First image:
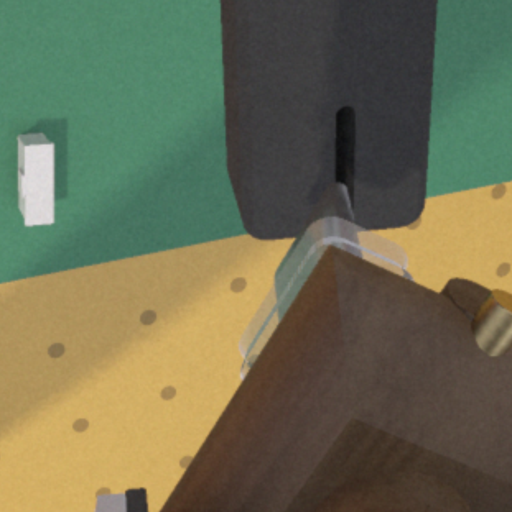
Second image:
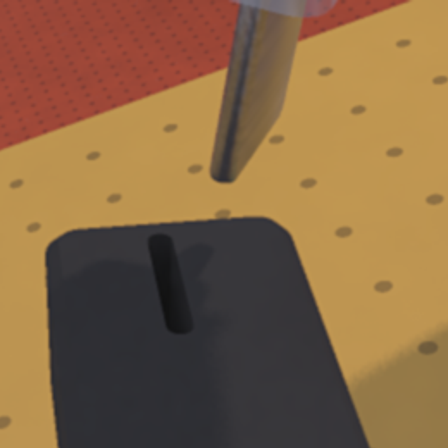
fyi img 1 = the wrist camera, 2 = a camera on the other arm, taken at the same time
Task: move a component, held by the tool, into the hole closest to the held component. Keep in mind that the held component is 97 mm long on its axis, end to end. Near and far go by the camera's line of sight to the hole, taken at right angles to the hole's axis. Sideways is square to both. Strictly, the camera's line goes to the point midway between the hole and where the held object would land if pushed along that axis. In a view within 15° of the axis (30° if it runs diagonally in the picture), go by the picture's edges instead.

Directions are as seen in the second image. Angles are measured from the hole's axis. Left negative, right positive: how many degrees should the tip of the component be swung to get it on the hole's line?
6°
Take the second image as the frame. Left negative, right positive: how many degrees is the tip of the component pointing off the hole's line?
-6°
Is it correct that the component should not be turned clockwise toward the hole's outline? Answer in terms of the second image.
Yes
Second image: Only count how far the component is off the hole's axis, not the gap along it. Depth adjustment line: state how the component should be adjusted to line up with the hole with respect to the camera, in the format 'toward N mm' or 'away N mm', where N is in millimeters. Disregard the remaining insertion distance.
toward 6 mm
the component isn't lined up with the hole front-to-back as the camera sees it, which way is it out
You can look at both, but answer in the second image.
back, away from the camera
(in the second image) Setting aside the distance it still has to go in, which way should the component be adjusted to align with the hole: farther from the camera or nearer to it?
Nearer
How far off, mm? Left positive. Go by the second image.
-8 mm
